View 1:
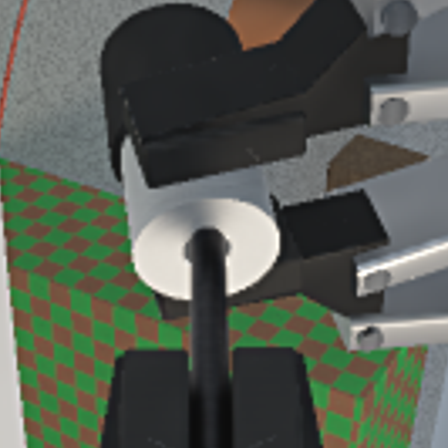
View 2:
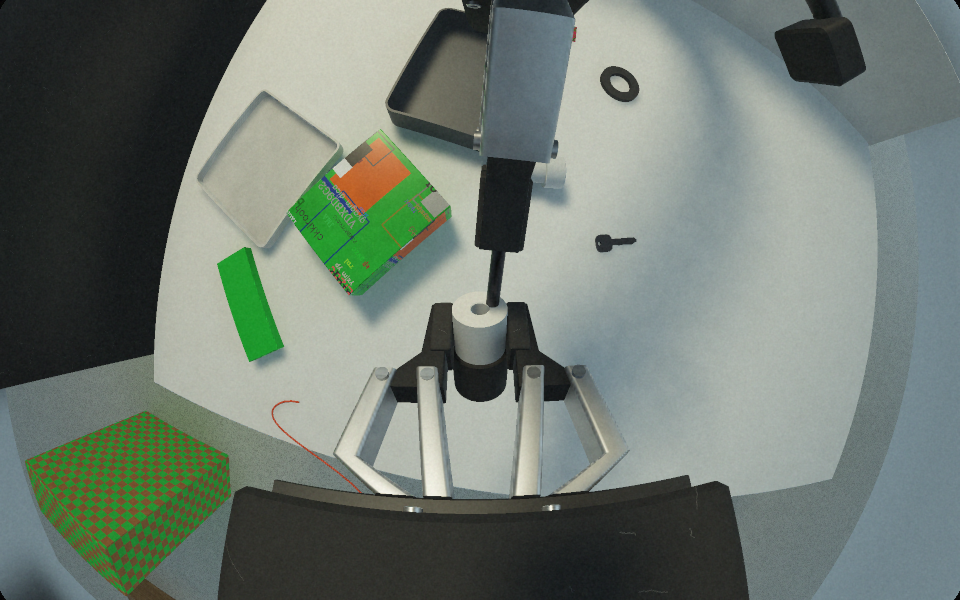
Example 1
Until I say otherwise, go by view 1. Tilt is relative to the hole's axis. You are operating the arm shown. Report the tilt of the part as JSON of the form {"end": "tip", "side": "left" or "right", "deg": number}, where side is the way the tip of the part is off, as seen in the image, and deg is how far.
{"end": "tip", "side": "right", "deg": 6}

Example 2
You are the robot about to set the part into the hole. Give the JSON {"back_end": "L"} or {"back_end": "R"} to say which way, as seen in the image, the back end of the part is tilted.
{"back_end": "L"}

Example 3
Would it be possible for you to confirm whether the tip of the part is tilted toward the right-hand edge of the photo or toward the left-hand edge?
It is tilted toward the right-hand edge.

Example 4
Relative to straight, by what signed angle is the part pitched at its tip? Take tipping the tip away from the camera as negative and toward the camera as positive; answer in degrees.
-6°

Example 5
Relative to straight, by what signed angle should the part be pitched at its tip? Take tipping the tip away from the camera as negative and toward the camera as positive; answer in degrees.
+6°

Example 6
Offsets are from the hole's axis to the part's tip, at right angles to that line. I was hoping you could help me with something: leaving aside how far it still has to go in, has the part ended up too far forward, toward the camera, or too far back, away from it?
forward
